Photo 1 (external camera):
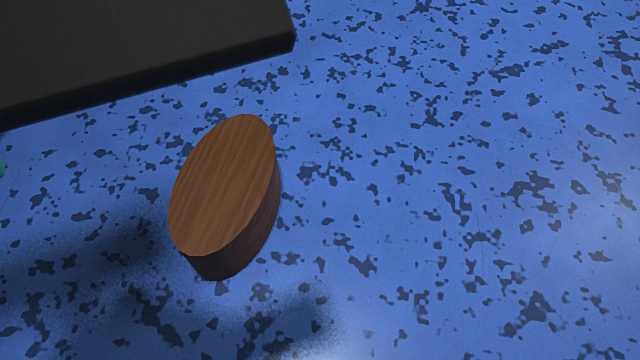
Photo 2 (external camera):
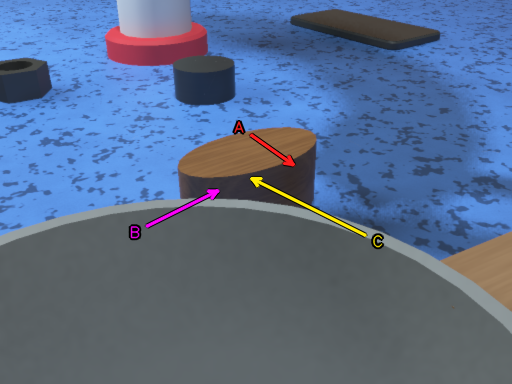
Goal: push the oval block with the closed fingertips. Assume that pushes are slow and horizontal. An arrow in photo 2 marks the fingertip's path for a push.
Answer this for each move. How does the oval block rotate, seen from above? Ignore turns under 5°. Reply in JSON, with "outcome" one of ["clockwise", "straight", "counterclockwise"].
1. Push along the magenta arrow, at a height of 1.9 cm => {"outcome": "straight"}
